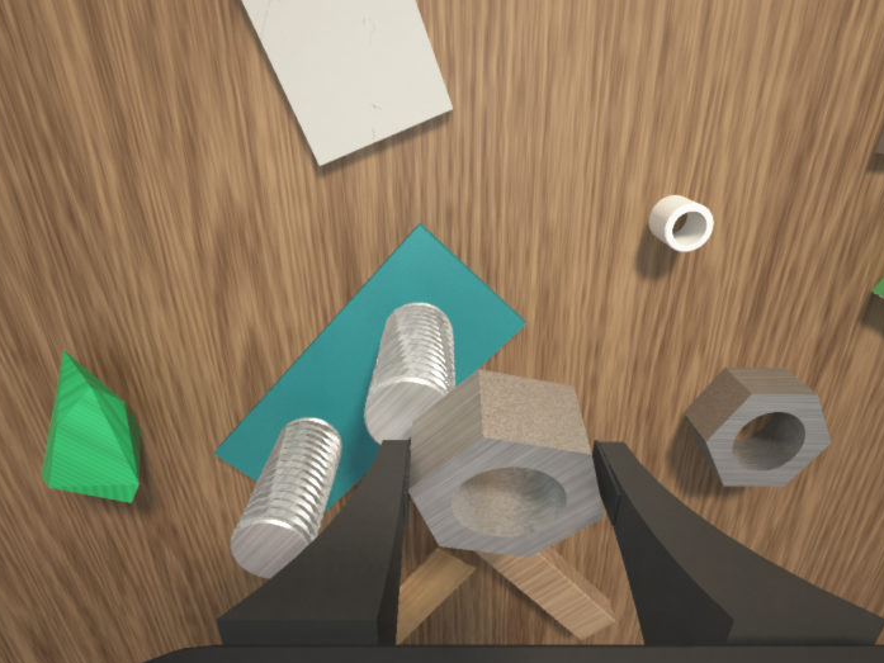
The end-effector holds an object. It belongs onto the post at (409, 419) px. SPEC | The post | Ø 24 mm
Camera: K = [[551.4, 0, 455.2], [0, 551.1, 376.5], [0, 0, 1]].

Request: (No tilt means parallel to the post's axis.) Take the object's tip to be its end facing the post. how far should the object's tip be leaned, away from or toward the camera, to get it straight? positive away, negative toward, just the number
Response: +14°
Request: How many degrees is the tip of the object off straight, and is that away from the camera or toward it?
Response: 14°, toward the camera
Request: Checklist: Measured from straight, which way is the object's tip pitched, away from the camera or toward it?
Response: The tip is pitched 14° toward the camera.
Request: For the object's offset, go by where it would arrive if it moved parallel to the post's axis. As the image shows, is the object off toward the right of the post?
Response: Yes
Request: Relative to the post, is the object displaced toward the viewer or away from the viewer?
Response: Away from the viewer
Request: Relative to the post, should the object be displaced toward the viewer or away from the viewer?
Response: Toward the viewer
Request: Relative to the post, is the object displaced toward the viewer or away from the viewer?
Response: Away from the viewer
